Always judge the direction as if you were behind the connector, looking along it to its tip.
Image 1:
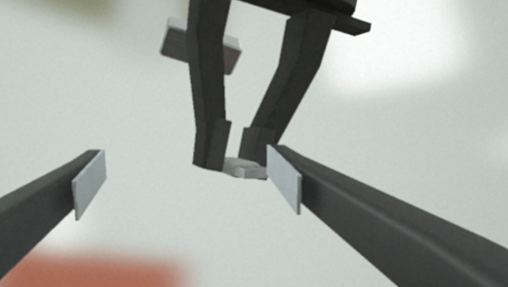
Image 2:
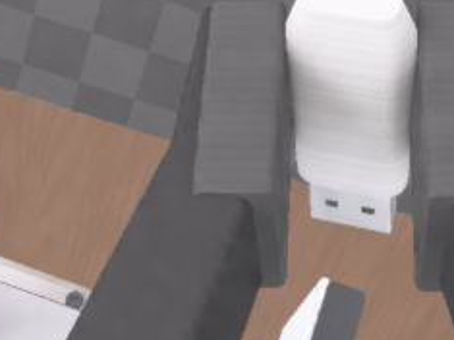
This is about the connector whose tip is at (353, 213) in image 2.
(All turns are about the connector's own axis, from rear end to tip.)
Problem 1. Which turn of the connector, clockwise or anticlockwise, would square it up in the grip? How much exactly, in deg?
12° anticlockwise
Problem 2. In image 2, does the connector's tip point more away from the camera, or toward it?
away
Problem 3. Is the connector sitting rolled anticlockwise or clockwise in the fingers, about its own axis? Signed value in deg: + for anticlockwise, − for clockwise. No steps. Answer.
-12
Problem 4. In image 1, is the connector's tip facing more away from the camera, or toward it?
toward
